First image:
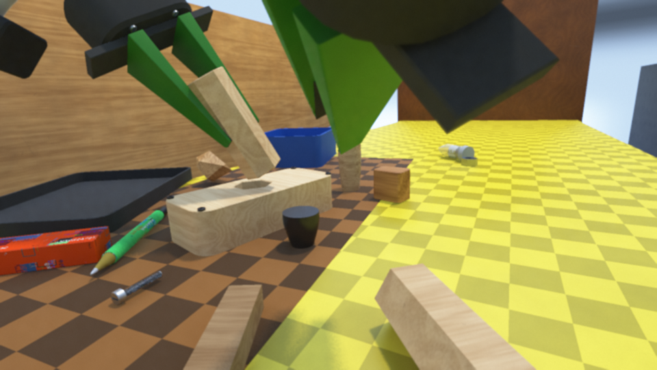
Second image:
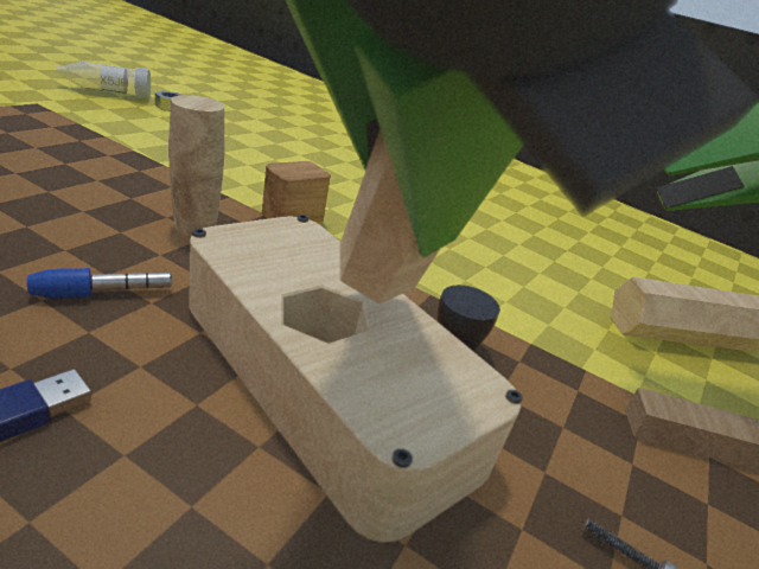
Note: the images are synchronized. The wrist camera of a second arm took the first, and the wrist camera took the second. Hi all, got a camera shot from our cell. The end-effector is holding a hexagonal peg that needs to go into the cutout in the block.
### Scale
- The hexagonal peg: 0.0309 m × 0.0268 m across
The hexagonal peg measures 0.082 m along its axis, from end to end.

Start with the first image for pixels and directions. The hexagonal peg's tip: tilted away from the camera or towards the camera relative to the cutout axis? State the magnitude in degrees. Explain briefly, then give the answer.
If it were straight, the hexagonal peg would be seen about 79° from end-on
It's seen about 76° from end-on
Its tail end leans 79 - 76 = 3° towards the camera, so its tip points away from the camera
Answer: Away, 3°
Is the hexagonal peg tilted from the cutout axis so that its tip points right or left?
Right
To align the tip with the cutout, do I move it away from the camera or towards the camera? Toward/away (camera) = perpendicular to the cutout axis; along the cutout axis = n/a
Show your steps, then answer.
The first image: tip at (264, 169), cutout at (252, 184)
The second image: tip at (376, 266), cutout at (325, 312)
Let g be the gap along the axis, d the offset away from the first image's camera, and s the offset to the right in the first image
s ≈ 10.6 mm
In the first image it looks 10.7 mm out along the axis: 0.97 g + 0.23 d = 10.7
In the second image it looks 15.1 mm across the axis (right is positive): -1.0 d - 0.07 s = 15.1
Solving: g = 14.8 mm, d = -15.8 mm
Answer: Away
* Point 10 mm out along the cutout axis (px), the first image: (251, 172)
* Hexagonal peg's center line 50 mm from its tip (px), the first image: (228, 115)
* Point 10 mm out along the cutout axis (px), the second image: (329, 288)
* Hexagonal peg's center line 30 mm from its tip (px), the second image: (401, 216)
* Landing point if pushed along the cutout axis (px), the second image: (369, 300)
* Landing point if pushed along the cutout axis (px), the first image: (266, 187)
